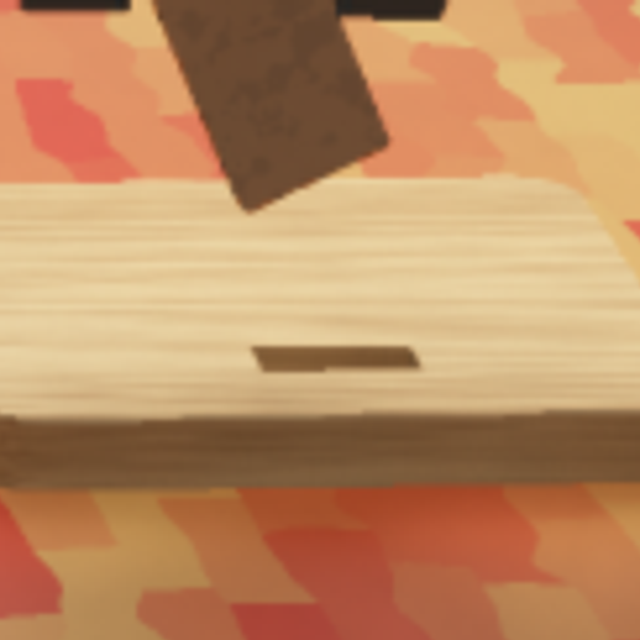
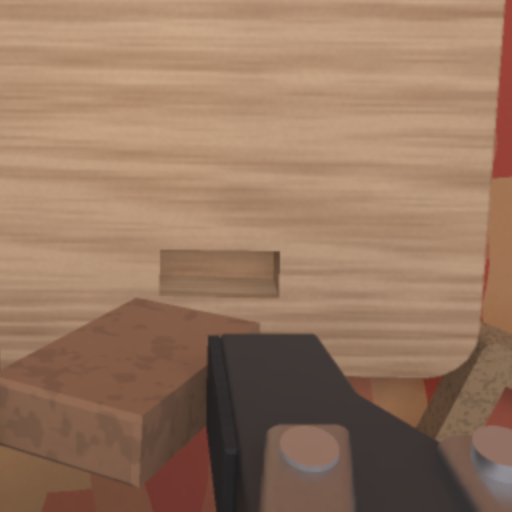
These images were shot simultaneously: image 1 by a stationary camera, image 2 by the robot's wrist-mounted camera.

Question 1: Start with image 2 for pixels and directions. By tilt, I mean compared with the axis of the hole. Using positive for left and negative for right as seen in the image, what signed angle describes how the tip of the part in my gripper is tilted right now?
-24°

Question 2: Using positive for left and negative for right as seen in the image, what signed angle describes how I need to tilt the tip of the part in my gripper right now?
24°

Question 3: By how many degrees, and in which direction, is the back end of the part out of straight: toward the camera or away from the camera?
14°, toward the camera

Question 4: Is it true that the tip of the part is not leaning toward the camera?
Yes

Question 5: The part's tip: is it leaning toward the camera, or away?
away

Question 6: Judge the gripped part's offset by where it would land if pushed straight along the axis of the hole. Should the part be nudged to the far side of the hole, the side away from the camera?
Yes

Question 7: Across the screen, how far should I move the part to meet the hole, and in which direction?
3.8 mm to the right

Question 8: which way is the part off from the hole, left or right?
left

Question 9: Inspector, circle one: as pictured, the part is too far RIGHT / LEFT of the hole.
Left
